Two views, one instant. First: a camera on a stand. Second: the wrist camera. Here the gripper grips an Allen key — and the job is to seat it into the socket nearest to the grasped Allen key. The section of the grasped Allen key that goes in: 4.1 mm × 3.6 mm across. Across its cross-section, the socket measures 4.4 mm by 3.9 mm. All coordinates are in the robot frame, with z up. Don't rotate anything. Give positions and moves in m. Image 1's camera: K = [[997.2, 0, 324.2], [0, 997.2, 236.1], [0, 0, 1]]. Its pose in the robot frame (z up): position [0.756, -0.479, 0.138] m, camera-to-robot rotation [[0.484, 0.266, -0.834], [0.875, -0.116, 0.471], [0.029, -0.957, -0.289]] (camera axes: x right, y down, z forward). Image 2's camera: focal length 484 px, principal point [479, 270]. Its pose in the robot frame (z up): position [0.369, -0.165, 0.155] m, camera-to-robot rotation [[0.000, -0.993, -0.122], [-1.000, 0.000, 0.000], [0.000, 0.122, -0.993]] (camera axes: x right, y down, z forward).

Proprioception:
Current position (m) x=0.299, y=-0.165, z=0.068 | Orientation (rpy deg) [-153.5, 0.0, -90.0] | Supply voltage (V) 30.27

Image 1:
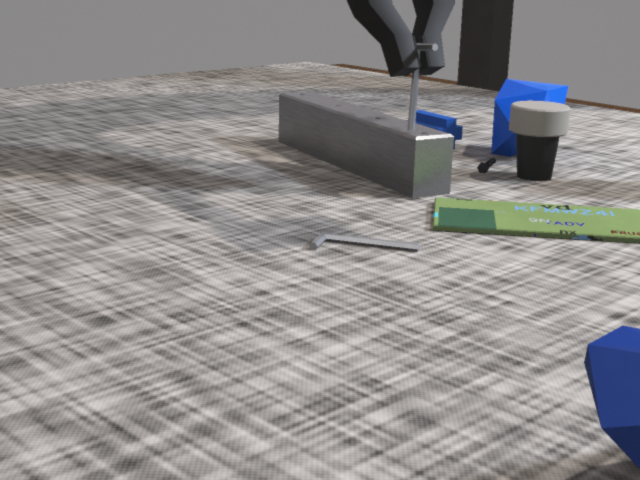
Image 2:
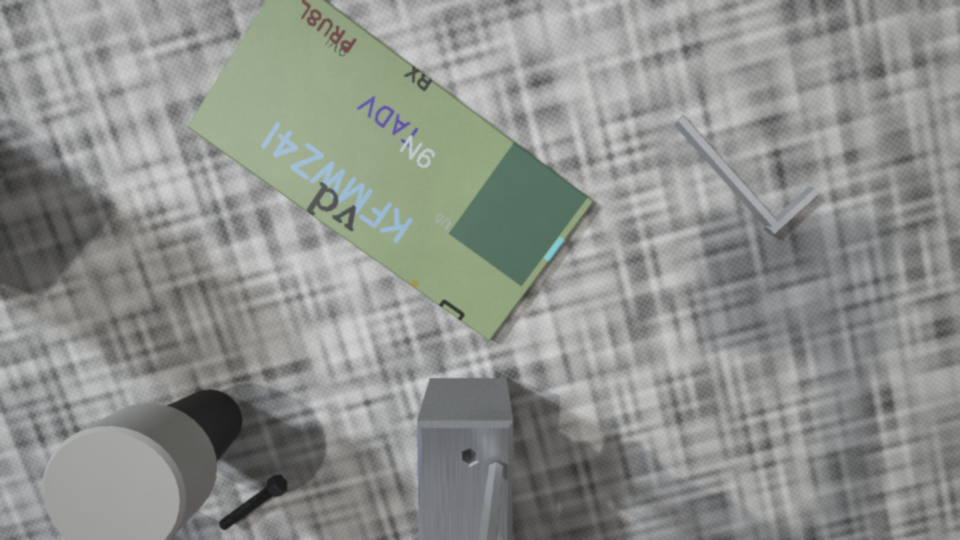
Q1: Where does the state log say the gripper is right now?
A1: x=0.299, y=-0.165, z=0.068
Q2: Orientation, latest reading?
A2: [-153.5, 0.0, -90.0]
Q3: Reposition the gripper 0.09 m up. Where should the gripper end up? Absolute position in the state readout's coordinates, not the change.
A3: x=0.299, y=-0.165, z=0.158
